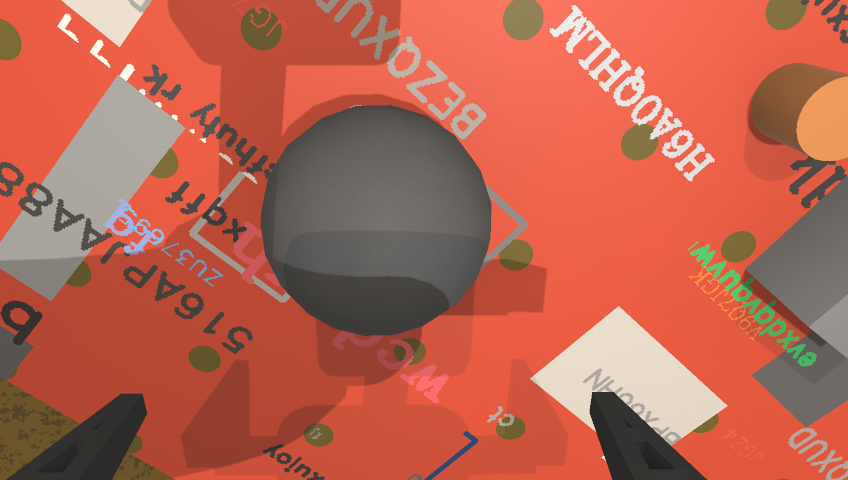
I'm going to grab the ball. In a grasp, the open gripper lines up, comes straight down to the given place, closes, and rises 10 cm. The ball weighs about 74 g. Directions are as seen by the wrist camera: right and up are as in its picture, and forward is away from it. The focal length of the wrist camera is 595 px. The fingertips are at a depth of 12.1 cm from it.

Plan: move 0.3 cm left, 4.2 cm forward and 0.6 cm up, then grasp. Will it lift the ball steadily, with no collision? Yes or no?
No

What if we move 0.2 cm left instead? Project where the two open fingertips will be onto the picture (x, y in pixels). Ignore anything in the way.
(134, 403) and (580, 402)
